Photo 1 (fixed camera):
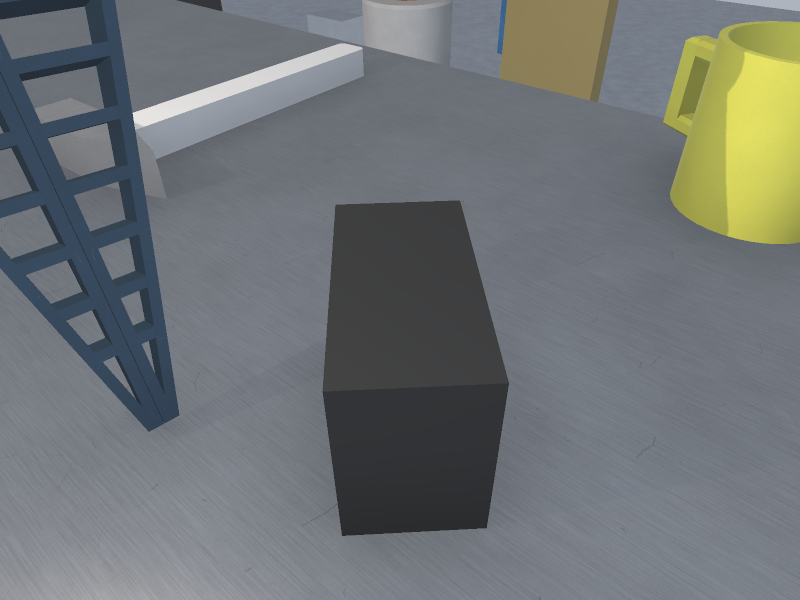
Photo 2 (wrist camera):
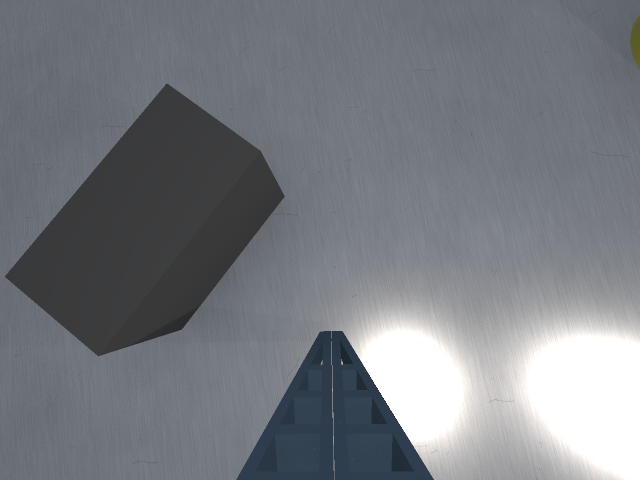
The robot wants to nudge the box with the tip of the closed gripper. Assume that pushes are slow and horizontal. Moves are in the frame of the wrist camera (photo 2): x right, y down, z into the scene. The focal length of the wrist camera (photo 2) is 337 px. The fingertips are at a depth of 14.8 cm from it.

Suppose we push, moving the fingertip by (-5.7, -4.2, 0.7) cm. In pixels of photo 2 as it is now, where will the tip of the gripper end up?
(206, 242)

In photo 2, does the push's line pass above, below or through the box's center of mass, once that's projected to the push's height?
Through it

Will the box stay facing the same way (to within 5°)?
Yes

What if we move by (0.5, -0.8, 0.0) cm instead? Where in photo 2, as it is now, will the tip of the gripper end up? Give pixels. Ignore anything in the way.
(343, 320)
